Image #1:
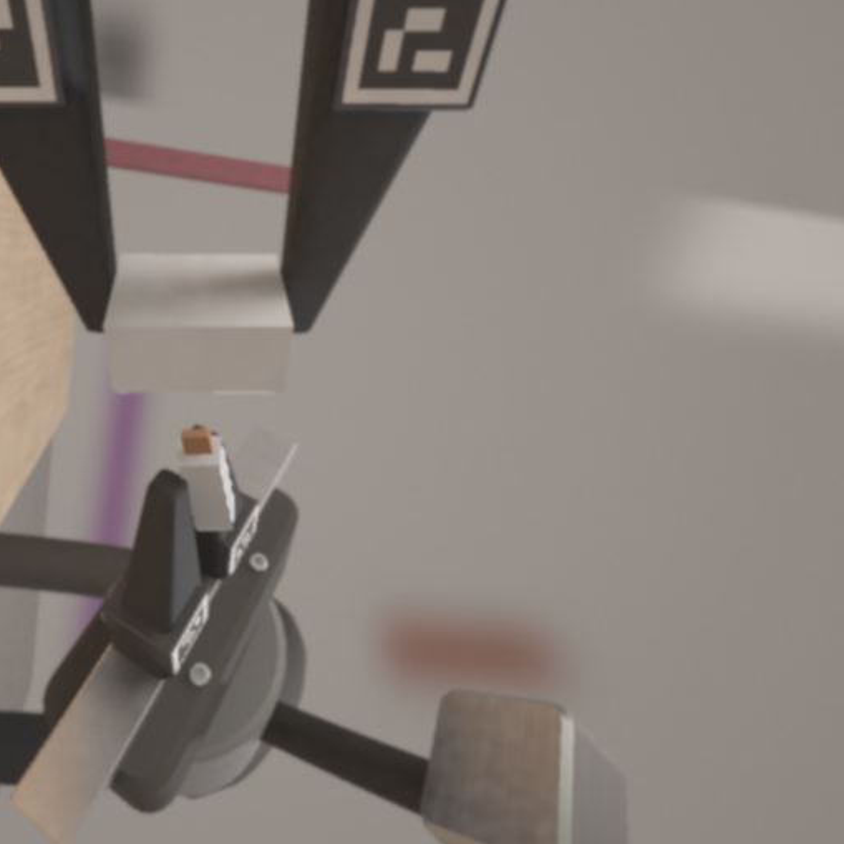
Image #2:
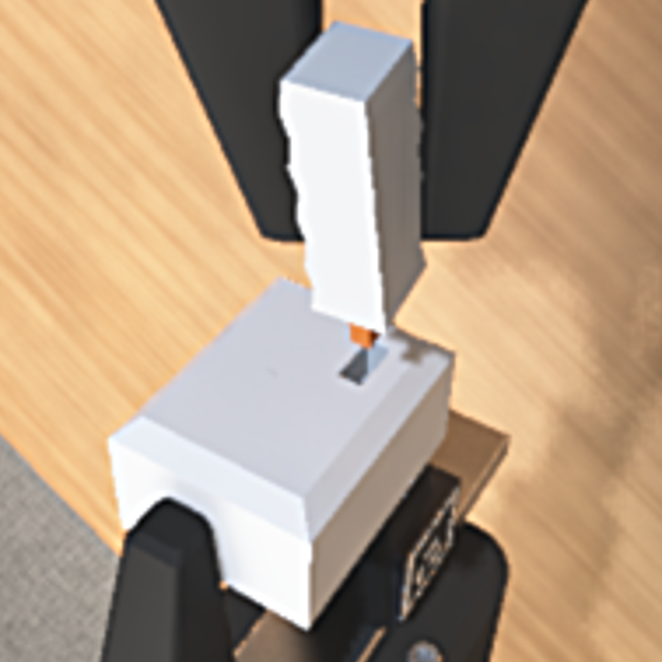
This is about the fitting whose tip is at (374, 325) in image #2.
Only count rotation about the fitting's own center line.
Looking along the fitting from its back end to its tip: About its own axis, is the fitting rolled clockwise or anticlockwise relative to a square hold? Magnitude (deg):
Clockwise, 27 degrees
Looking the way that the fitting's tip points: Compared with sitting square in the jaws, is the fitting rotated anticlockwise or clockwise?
Clockwise
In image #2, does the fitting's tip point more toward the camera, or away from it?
Away
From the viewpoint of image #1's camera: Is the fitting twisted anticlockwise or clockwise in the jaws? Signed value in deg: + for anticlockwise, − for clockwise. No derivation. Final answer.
27
